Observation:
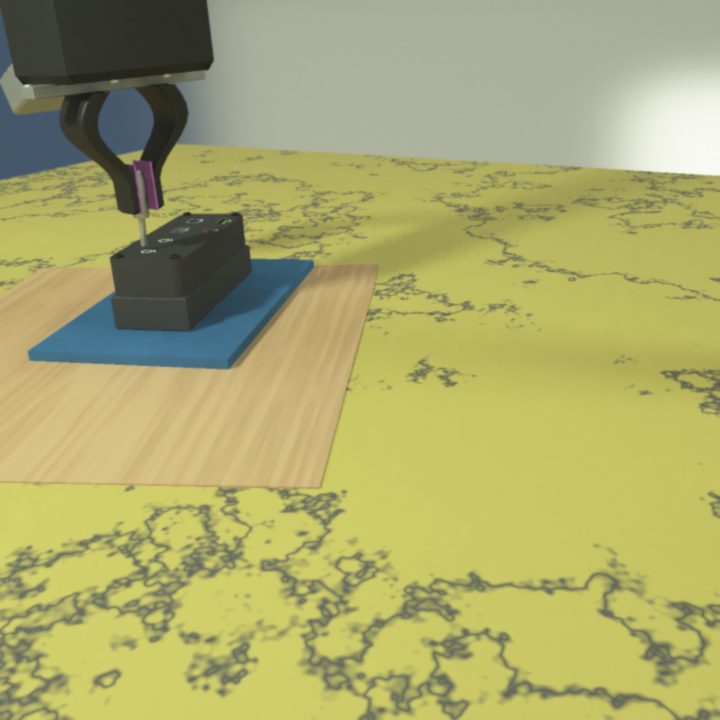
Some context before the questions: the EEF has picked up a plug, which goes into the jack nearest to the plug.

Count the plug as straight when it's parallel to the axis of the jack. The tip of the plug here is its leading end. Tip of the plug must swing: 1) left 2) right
2

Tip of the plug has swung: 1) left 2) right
1

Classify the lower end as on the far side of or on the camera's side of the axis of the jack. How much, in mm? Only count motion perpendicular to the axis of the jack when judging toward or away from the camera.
Hard to tell from this view: somewhere between 8.0 mm to the camera's side and 3.0 mm to the far side. A closer look or another angle would help.
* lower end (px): (144, 246)
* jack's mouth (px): (146, 251)
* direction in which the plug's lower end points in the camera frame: [-0.01, 0.91, 0.41]
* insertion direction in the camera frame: [0.04, 0.92, 0.40]
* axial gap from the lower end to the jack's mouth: 3.1 mm
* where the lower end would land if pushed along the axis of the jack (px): (145, 251)
